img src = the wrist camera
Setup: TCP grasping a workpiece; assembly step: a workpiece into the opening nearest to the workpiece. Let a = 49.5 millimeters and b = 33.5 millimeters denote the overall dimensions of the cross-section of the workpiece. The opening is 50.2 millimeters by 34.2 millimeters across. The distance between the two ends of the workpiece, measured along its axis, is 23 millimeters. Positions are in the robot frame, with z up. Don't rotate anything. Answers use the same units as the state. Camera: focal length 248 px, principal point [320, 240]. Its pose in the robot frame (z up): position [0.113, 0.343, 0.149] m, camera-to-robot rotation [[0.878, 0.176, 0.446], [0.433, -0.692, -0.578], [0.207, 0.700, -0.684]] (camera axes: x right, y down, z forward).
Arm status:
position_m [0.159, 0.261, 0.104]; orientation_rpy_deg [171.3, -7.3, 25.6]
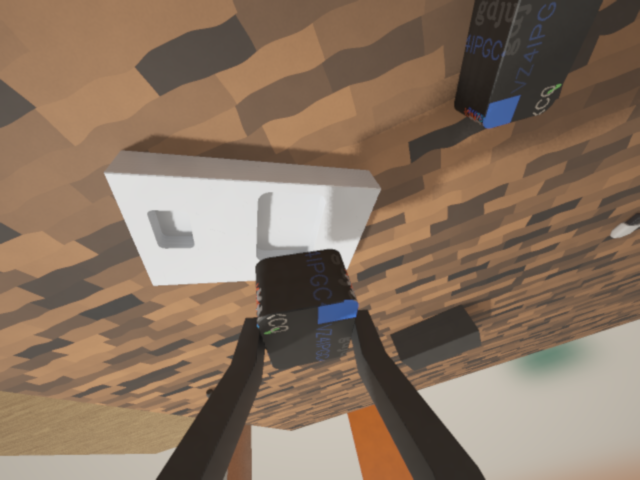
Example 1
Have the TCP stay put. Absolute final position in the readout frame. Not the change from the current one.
[0.159, 0.261, 0.104]
